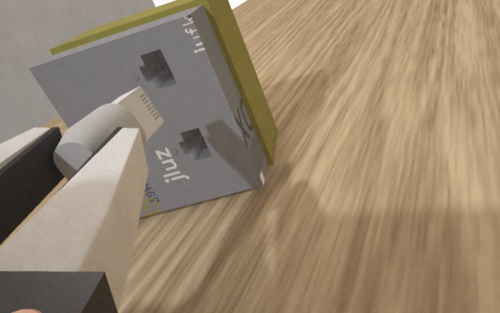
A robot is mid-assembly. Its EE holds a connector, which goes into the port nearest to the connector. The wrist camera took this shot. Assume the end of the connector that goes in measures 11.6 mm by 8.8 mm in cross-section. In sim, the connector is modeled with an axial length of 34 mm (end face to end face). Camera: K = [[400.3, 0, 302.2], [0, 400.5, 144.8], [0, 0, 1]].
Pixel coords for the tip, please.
(143, 108)
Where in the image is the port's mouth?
(158, 69)
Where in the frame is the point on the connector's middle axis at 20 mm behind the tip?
(110, 137)
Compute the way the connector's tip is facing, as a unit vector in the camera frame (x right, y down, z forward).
[0.02, -0.43, 0.90]
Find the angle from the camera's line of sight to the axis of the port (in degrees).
26
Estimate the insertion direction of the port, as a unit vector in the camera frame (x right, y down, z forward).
[0.00, -0.48, 0.88]
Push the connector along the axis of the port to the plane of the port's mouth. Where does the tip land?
(167, 81)
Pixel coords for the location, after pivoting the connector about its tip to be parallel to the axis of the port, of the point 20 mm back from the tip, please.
(113, 142)
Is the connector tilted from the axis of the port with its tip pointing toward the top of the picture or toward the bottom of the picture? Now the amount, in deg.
4 degrees down
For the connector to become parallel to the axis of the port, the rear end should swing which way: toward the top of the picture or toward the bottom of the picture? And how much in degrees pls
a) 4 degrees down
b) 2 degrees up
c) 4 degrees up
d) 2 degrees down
a
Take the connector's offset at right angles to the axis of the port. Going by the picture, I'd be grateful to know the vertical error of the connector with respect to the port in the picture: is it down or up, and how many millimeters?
Down, 3.8 mm
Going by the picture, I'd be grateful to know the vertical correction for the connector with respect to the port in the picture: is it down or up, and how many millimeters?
Up, 3.8 mm
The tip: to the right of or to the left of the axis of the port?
Right
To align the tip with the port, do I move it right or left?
Left
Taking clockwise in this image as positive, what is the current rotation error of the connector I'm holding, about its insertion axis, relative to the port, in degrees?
-9°
